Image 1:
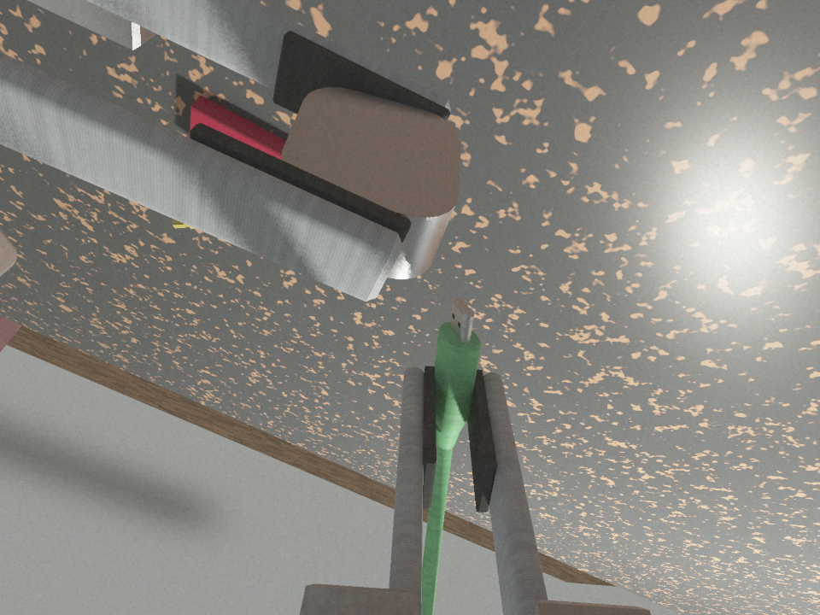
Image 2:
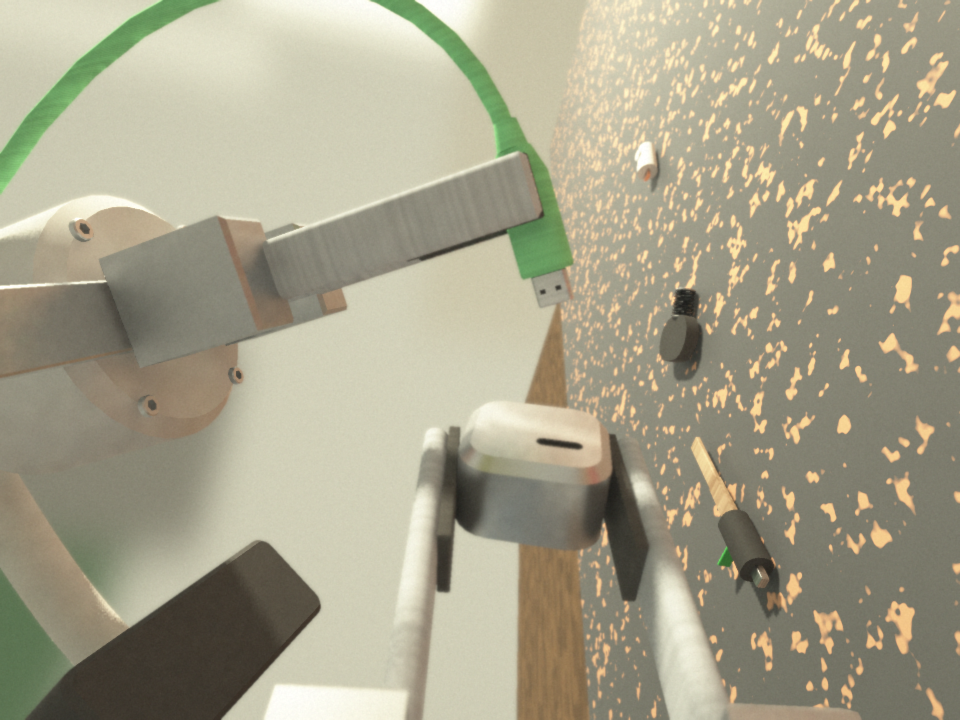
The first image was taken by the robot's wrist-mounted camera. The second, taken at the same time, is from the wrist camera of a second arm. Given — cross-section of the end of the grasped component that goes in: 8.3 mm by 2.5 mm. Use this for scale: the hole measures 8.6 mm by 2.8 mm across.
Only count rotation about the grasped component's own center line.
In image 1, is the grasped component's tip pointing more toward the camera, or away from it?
toward

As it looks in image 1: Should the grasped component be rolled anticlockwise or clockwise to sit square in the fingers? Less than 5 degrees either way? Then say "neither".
clockwise
